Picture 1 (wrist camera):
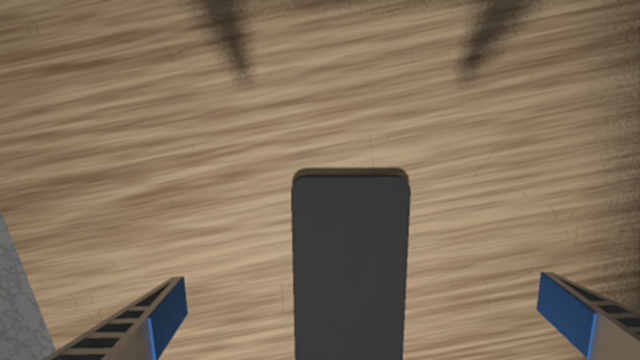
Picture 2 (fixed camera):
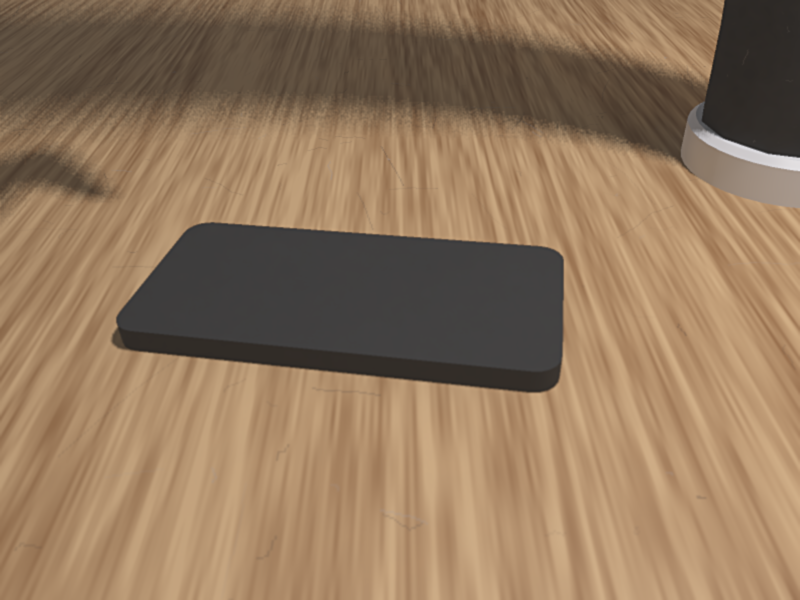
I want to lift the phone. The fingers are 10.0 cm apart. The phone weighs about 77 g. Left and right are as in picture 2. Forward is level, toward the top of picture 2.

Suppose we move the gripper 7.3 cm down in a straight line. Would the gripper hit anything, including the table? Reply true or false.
false
